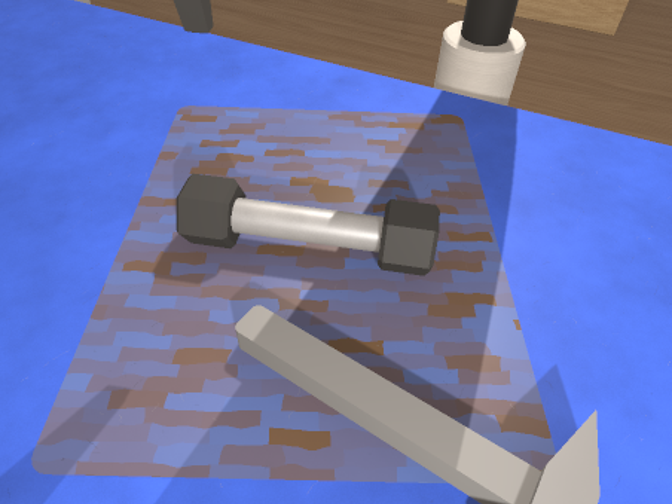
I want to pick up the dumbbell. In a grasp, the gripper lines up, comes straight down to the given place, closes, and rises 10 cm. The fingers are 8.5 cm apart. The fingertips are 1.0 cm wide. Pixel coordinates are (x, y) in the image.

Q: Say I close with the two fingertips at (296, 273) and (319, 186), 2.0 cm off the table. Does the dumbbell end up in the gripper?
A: Yes
